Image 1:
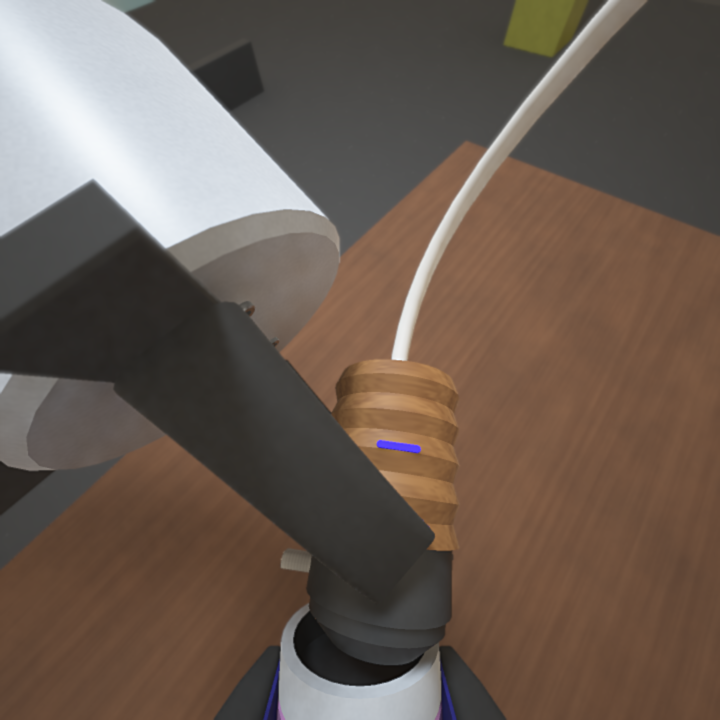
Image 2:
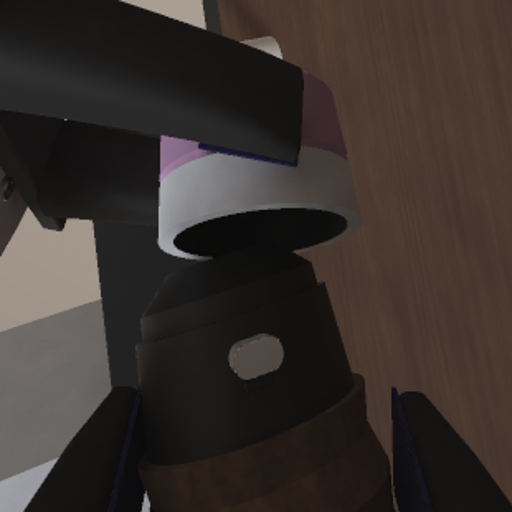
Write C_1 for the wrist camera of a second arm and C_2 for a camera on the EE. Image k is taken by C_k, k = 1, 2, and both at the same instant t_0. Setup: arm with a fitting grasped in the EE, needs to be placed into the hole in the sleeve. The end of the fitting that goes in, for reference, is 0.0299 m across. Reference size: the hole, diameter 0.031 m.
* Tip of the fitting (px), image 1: (373, 639)
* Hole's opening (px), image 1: (359, 630)
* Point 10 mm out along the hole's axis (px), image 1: (359, 582)
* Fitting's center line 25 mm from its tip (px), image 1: (384, 510)
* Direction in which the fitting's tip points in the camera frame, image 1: [-0.14, 0.91, -0.40]
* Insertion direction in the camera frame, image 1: [0.00, 0.97, -0.23]
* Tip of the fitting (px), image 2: (222, 258)
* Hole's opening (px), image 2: (261, 235)
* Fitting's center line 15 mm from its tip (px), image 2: (244, 370)
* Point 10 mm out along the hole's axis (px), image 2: (268, 307)
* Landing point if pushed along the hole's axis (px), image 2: (221, 242)
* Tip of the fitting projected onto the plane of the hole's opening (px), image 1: (373, 652)

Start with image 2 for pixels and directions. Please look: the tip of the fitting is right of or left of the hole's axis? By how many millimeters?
7.1 mm left

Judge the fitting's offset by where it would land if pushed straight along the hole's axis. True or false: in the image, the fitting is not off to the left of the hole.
False

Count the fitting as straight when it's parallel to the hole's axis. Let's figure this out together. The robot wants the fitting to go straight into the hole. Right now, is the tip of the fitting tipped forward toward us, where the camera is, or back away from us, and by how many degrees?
Forward toward us, 9 degrees.

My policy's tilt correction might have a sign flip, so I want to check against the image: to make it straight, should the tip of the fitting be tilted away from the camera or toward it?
The tip should be tilted away from the camera.

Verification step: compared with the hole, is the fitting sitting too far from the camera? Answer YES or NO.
YES

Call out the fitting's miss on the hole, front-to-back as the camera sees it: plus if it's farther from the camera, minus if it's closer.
+2.1 mm

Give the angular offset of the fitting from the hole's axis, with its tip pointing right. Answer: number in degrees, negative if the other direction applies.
-10
